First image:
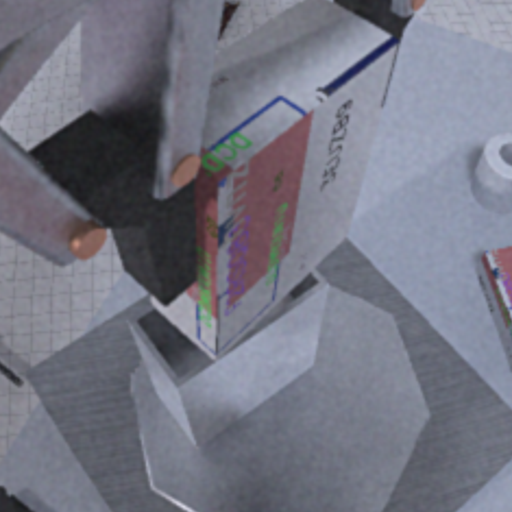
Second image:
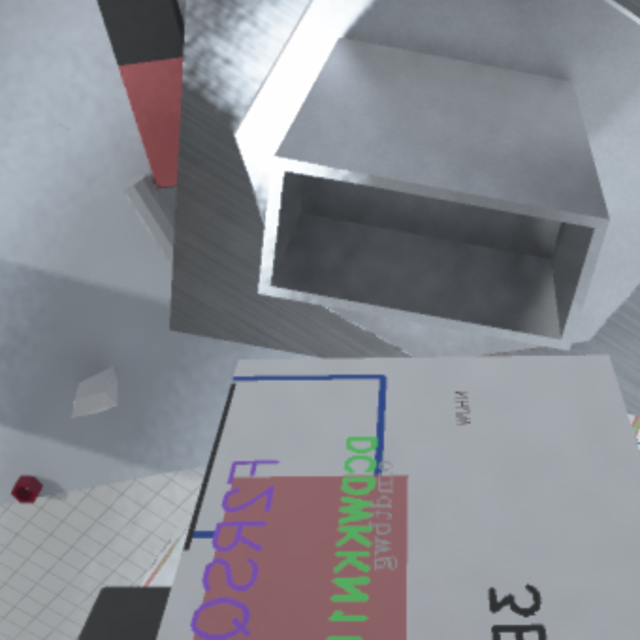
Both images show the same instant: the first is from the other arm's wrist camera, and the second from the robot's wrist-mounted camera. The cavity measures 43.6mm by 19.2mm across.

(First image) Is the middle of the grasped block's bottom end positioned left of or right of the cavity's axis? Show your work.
Leading end at (253, 270), cavity at (228, 301)
Gap along the axis ≈ 24.5 mm
Pushed straight in, it lands at (254, 317)
Its miss has a component of 24.9 px right
Scale that way ≈ 4.01 px/mm
Offset = 24.9 / 4.01 = 6.2 mm
=> Right
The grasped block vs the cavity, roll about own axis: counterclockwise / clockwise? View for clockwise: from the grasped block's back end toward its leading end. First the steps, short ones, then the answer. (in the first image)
Across its leading end, its midline runs from (223, 245) to (286, 295)
Matched to the cavity, that would run from (228, 241) to (280, 300)
So it's rolled about 11° counterclockwise
=> Counterclockwise
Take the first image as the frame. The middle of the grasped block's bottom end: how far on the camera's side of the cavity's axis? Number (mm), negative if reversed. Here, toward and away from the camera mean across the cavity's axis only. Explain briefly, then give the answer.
The first image: leading end at (253, 270), cavity at (228, 301)
The second image: leading end at (424, 417), cavity at (427, 258)
Let g be the gap along the axis, d the offset away from the first image's camera, and s the offset to the right in the first image
s ≈ 6.2 mm
In the first image it looks 6.4 mm out along the axis: 0.45 g + 0.89 d - 0.04 s = 6.4
In the second image it looks 19.1 mm out along the axis: 0.51 g - 0.68 d + 0.53 s = 19.1
Solving: g = 24.5 mm, d = -4.9 mm
=> 4.9
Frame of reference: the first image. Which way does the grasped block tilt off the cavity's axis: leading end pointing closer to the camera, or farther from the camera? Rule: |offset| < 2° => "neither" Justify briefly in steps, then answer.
If it were straight, the grasped block would be seen about 29° from end-on
It's seen about 32° from end-on
Its back end leans 32 - 29 = 3° farther from the camera, so its leading end points closer to the camera
=> Closer
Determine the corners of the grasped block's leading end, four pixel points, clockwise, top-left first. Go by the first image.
(152, 305), (286, 191), (347, 236), (215, 362)
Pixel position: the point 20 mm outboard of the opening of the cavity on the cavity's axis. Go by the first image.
(225, 262)
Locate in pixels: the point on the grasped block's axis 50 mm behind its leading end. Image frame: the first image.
(270, 104)
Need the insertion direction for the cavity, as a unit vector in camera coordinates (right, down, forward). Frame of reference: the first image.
[-0.01, 0.57, 0.82]
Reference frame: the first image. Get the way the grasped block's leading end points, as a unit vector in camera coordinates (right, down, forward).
[-0.07, 0.61, 0.79]
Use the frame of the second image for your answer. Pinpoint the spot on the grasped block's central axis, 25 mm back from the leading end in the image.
(426, 598)
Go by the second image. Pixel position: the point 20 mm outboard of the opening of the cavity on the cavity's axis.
(417, 342)
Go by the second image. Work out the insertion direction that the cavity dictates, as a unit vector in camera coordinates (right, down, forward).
[0.07, -0.44, 0.90]
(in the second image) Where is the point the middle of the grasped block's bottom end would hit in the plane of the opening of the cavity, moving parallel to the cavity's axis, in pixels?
(435, 304)
